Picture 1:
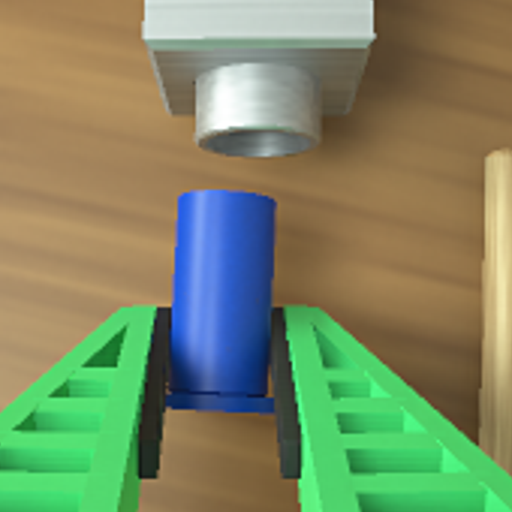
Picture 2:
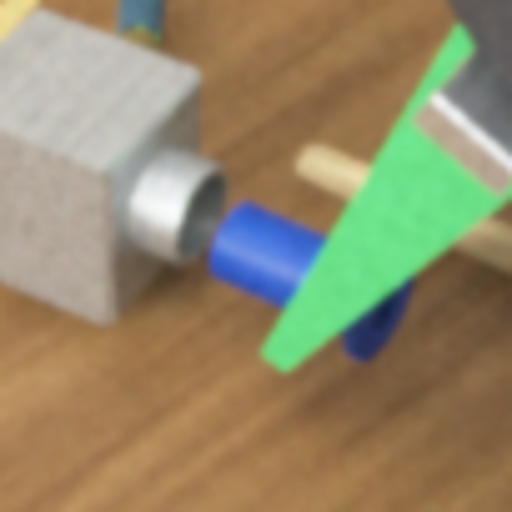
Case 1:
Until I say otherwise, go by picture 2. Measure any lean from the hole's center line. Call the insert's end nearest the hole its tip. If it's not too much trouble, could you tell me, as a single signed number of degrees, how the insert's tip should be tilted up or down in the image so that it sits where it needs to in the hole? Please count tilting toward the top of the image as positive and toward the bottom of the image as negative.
-2°
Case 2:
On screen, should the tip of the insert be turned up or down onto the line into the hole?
down
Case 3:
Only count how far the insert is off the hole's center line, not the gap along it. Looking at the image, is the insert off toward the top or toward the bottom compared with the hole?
It's off toward the bottom of the image.
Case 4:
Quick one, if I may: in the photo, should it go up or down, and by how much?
Up, 1.8 mm
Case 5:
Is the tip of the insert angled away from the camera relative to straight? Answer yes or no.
yes
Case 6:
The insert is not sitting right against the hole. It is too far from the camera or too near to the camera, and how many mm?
Too near to the camera, by 4.2 mm.
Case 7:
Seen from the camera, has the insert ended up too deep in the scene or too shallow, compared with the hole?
Too shallow
